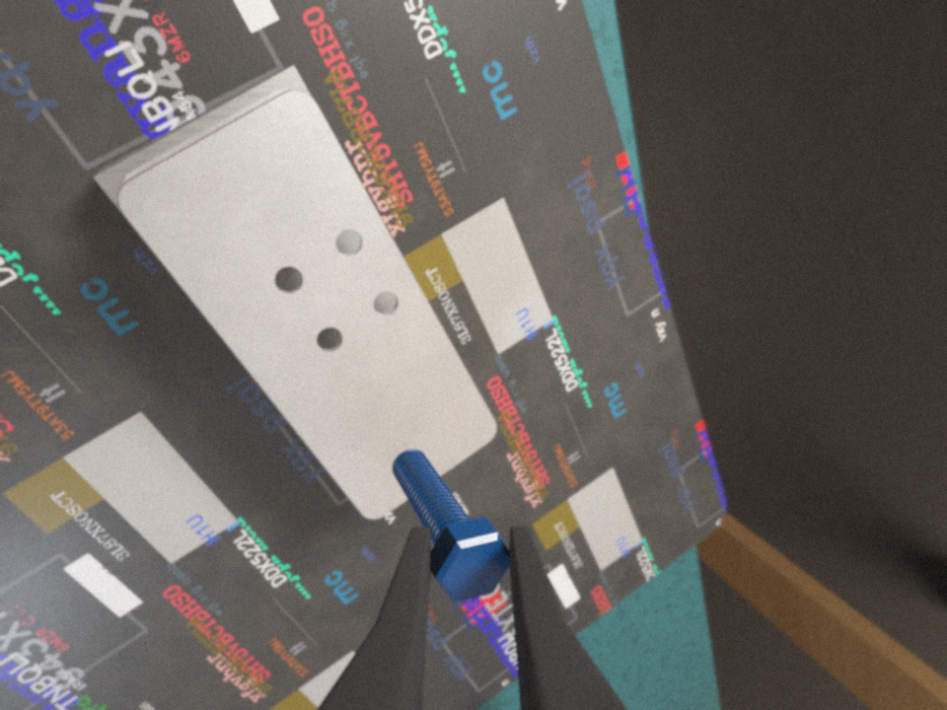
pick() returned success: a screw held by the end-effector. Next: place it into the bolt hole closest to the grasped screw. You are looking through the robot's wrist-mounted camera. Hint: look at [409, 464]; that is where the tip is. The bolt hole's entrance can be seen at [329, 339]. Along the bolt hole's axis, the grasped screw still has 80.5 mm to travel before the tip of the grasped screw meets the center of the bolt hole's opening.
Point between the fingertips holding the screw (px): [470, 544]
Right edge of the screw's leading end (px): [426, 460]
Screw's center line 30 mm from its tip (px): [463, 550]
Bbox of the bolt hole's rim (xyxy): [316, 327, 342, 352]
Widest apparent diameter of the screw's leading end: 37 px
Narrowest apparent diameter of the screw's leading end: 29 px
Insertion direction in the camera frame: [-0.40, -0.35, 0.85]
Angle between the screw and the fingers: 23 degrees
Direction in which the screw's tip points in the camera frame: [-0.40, -0.35, 0.85]
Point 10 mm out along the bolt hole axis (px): [336, 350]
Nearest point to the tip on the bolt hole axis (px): [409, 464]
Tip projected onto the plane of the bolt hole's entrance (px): [329, 339]
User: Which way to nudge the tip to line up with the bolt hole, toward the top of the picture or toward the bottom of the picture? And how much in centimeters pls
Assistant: Up, 0.01 cm
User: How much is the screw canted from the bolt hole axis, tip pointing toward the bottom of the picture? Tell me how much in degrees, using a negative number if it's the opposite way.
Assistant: 0
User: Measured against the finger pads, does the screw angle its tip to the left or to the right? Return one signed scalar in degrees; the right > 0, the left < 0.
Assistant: -23
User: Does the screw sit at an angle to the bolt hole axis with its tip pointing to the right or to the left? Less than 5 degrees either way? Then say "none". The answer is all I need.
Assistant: none
